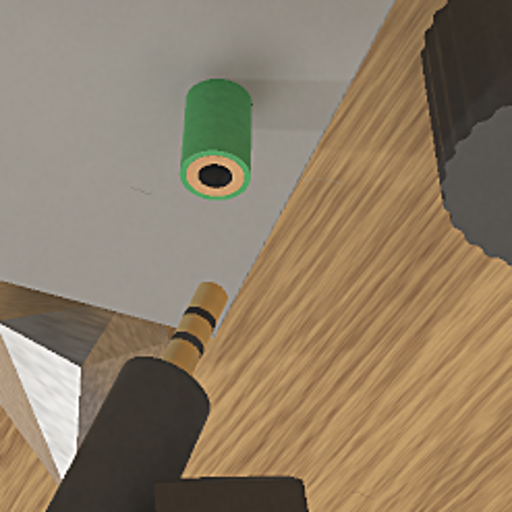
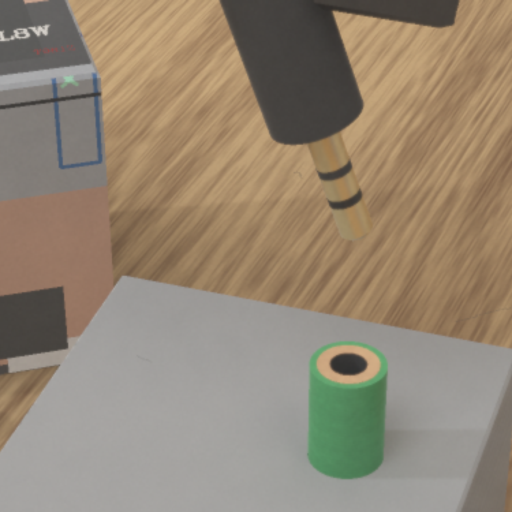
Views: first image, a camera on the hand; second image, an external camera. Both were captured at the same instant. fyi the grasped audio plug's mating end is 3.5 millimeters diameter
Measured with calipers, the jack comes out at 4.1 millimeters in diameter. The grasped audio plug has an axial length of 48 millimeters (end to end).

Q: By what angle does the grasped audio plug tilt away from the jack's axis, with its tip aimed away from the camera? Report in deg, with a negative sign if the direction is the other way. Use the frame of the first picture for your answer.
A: 1
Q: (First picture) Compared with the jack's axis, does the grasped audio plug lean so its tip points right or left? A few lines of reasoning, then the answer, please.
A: Tip at (214, 289)
20 mm back along its center line: (141, 440)
If it were straight, that would be at (206, 458)
The difference has a component of 66.7 px left
At about 10.47 px/mm, that's 66.7 / 10.47 = 6.4 mm
Its back end leans asin(6.4 / 20) = 19° that way, so its tip points right
Answer: right
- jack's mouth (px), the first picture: (215, 175)
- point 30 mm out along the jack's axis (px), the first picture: (204, 395)
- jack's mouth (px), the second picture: (348, 364)
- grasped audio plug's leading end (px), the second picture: (357, 233)
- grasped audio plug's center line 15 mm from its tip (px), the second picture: (313, 108)
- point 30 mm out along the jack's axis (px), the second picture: (356, 120)
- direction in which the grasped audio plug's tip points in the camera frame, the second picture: [0.33, 0.77, 0.54]
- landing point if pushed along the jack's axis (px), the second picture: (353, 364)
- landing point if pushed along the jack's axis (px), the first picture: (219, 176)
